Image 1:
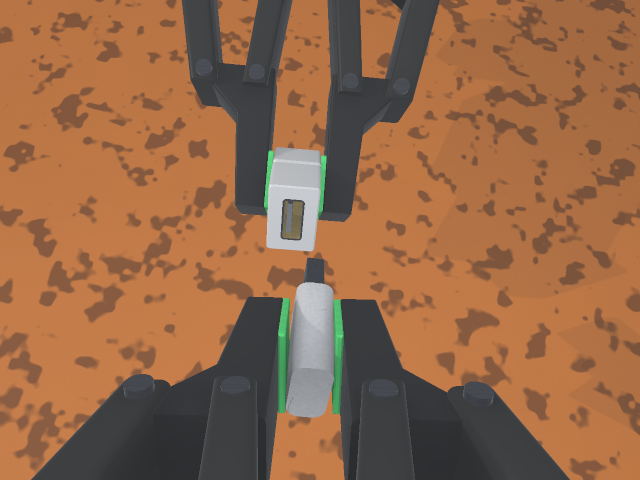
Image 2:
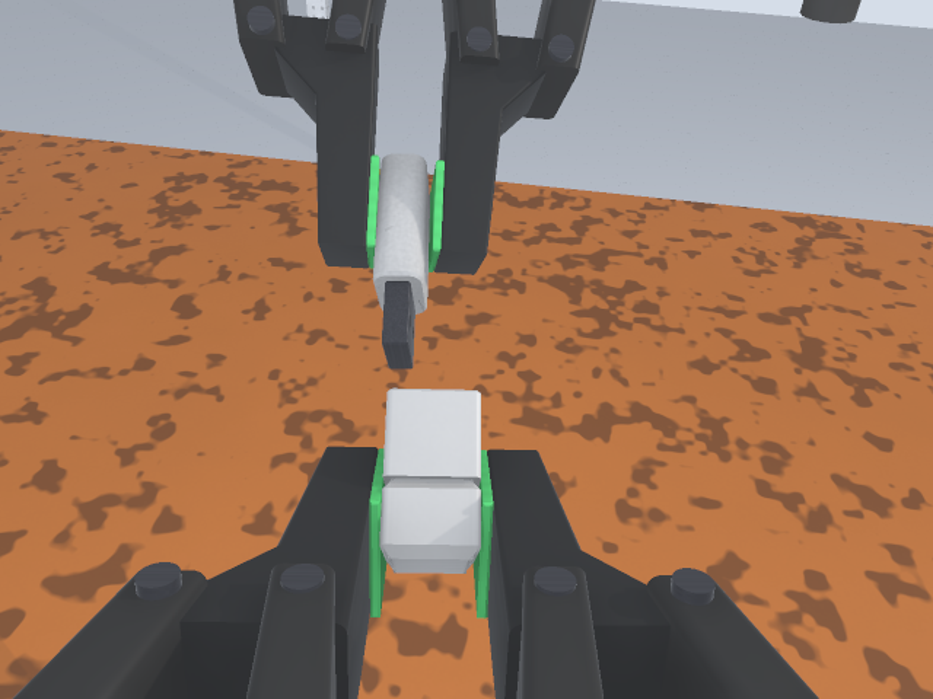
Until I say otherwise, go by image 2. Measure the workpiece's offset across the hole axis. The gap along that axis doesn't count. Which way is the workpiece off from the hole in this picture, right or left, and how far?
Left, 6 mm
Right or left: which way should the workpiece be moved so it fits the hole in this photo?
right
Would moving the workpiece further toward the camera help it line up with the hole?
Yes
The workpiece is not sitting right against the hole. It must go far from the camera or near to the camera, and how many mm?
Near to the camera, by 9 mm.
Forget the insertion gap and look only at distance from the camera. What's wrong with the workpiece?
Too far from the camera.
